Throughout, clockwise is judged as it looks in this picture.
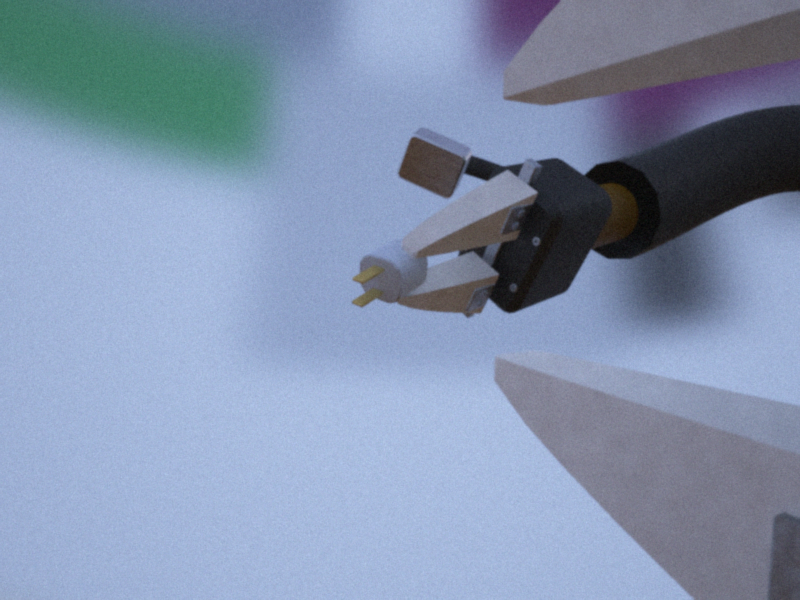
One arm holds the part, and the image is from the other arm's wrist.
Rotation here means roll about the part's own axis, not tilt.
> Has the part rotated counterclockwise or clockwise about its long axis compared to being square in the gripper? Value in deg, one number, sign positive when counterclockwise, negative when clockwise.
16
